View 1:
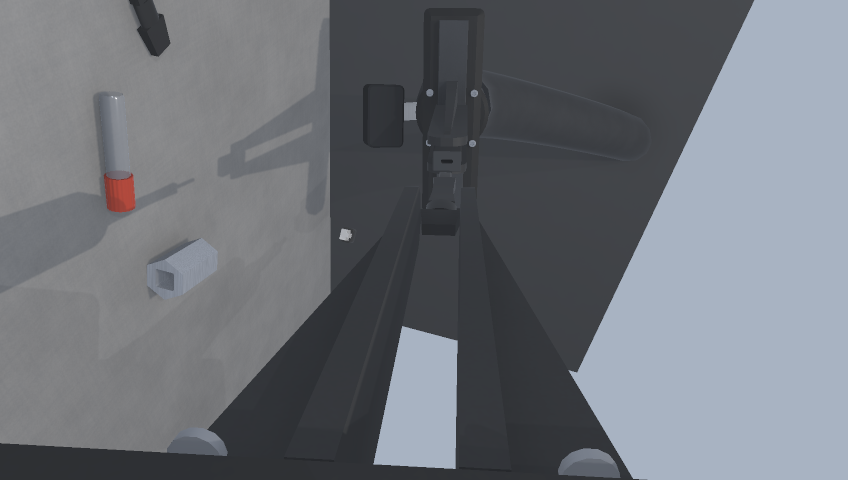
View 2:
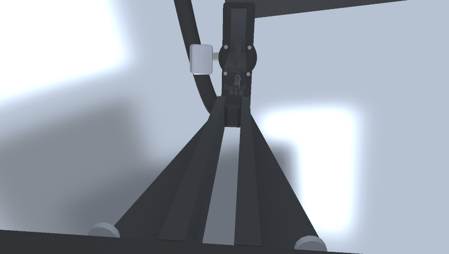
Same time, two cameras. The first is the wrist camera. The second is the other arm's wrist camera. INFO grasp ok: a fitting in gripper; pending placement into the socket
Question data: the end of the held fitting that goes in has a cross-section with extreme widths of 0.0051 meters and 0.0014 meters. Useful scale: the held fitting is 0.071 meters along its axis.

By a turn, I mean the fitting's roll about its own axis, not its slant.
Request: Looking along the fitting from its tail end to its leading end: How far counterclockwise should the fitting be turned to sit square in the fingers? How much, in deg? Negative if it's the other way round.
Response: 0.0

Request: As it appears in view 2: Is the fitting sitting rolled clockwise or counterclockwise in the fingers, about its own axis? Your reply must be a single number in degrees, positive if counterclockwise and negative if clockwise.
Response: 0.0
